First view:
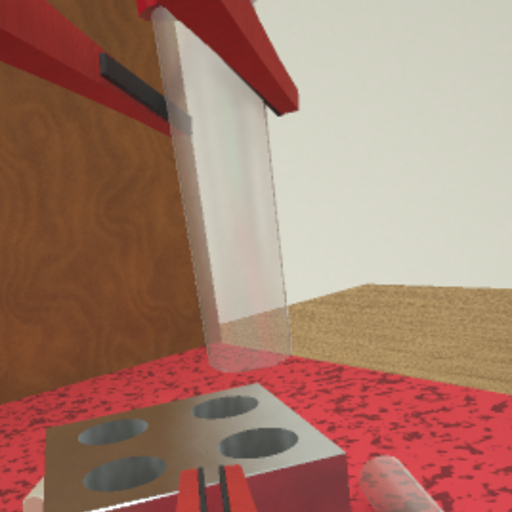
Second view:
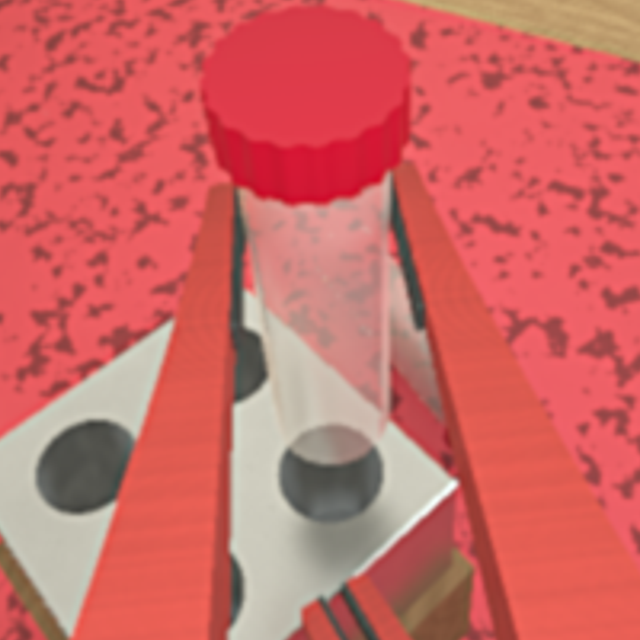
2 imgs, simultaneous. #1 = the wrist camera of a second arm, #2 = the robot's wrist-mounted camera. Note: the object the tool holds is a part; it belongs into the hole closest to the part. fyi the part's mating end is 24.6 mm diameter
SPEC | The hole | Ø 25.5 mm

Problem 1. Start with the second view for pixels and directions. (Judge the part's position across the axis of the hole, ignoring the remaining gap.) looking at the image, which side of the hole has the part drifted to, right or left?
right
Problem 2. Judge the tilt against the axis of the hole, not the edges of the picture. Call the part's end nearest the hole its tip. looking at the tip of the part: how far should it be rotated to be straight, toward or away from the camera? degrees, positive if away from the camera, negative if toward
-3°
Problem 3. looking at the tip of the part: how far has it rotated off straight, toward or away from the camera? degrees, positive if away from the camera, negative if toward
+3°
